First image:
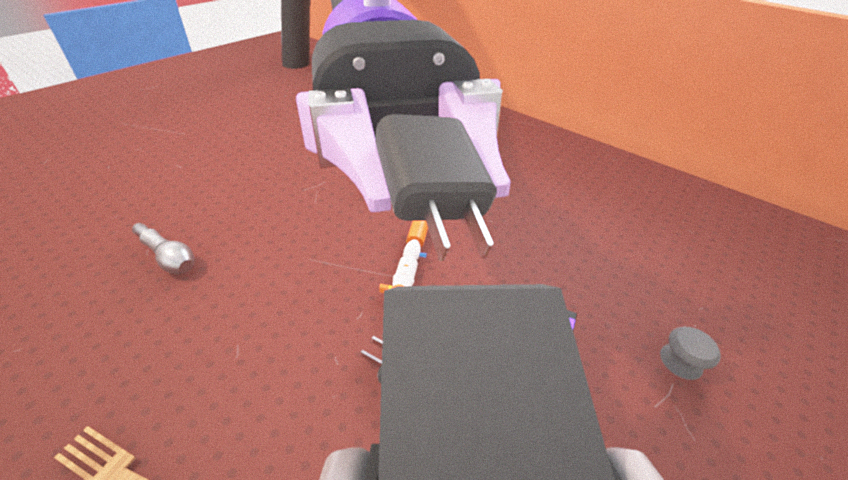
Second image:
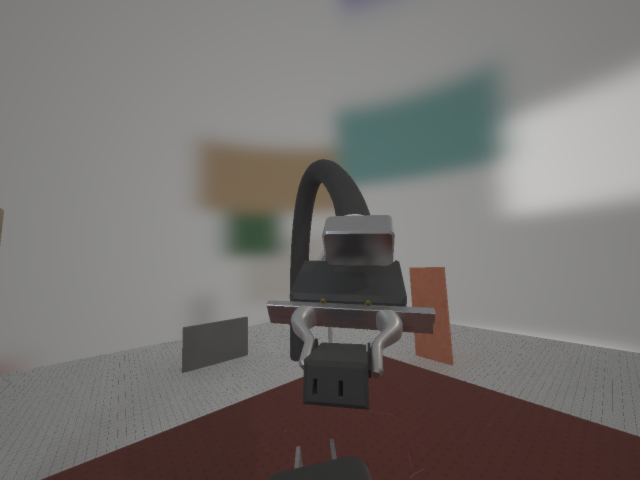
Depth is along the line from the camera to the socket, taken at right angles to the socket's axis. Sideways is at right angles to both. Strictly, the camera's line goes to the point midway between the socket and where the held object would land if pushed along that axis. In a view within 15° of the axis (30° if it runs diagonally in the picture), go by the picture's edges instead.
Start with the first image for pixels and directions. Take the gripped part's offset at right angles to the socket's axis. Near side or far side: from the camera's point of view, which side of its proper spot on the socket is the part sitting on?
Far side

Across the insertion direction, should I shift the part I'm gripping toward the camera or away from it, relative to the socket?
I should shift it toward the camera.

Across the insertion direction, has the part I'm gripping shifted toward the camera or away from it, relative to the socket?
It has shifted away from the camera.

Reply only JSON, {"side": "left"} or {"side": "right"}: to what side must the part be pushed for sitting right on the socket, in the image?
{"side": "right"}

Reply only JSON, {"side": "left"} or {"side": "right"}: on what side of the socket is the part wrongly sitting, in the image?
{"side": "left"}

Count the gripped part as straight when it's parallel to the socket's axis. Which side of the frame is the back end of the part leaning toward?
Left

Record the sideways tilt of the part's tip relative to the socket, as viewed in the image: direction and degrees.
Right, 12°

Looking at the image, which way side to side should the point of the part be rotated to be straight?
Left
